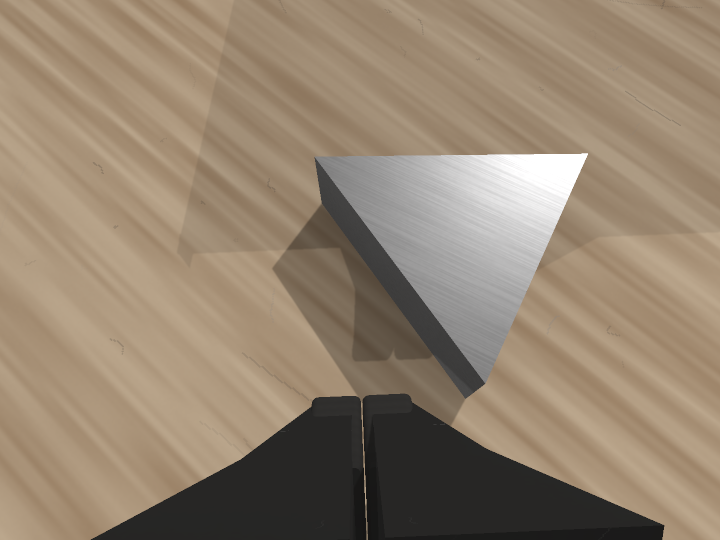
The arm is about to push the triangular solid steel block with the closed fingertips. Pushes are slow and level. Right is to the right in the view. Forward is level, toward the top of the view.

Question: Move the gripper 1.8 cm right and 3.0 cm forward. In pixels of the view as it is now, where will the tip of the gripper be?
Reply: (458, 265)

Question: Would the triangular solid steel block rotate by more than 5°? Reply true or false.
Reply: true

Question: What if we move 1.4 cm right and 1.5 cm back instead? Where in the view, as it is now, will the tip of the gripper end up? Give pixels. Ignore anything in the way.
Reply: (447, 527)
